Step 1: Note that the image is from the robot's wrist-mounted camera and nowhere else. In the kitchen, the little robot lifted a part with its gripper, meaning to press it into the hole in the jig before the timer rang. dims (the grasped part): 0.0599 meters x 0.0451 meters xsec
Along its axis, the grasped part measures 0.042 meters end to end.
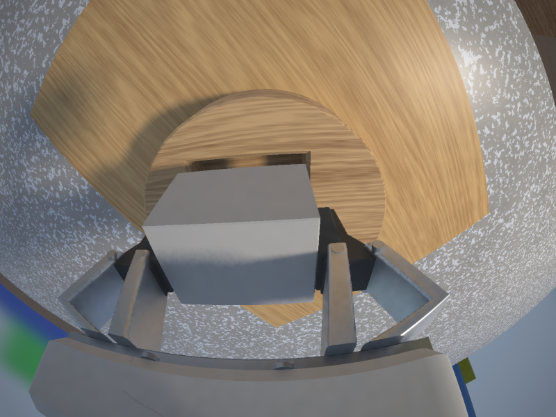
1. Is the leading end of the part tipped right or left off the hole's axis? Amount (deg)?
0°
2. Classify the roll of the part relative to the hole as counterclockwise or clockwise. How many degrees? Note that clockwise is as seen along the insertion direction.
0°
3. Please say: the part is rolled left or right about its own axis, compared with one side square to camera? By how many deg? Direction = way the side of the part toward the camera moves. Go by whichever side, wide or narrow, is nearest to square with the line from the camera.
left, 15°
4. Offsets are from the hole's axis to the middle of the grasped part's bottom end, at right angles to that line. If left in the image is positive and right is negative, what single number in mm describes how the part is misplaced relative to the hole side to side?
+1.8 mm
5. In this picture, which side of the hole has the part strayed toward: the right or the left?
It has strayed toward the left.
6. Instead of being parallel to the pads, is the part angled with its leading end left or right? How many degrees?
0°
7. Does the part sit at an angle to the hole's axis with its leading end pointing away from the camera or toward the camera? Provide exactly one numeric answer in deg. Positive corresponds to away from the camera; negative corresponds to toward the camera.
0
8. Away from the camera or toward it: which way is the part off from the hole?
toward
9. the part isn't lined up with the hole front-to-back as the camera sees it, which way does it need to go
back, away from the camera
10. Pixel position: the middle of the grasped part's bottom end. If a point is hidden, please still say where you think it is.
(245, 208)
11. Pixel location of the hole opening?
(250, 197)
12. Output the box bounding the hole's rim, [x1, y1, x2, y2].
[187, 154, 306, 232]
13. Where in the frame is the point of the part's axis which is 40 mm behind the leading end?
(235, 268)
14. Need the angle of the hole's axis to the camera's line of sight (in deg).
32°
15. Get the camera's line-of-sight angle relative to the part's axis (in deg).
35°
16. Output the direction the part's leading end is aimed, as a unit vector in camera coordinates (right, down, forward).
[-0.02, -0.56, 0.83]
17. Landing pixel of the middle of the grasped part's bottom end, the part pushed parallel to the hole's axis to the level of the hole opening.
(247, 195)
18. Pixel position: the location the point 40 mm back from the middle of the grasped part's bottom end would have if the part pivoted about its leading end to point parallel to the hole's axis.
(235, 268)
